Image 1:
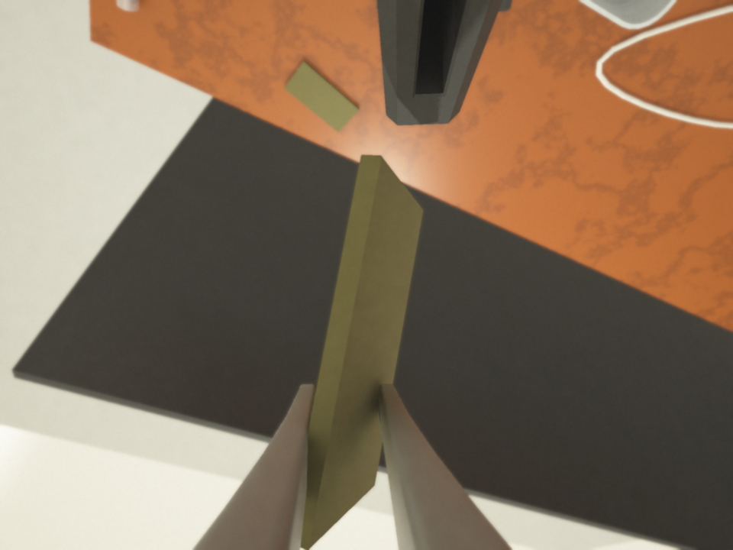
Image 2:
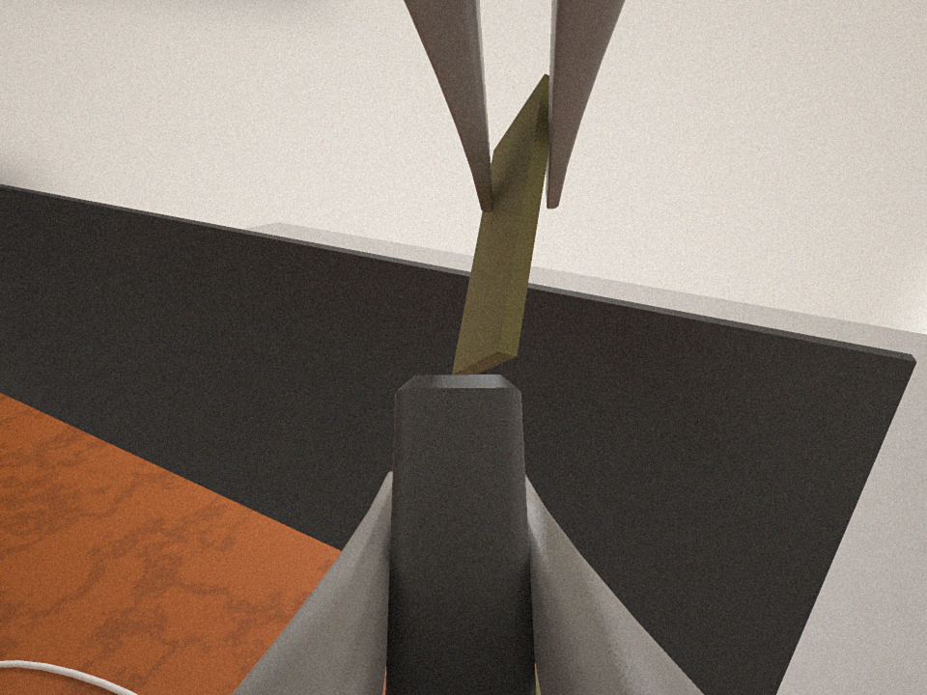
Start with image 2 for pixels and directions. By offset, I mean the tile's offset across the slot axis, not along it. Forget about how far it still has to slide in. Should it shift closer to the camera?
Yes

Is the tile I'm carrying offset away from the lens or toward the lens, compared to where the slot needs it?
It's offset away from the lens.

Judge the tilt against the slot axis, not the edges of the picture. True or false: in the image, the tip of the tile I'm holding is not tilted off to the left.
False

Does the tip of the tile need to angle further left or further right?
Further right

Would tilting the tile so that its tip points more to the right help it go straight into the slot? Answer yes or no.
yes

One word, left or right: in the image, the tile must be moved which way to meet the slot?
left

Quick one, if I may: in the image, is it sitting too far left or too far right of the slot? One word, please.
right

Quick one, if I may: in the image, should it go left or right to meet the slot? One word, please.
left

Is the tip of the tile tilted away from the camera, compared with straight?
Yes
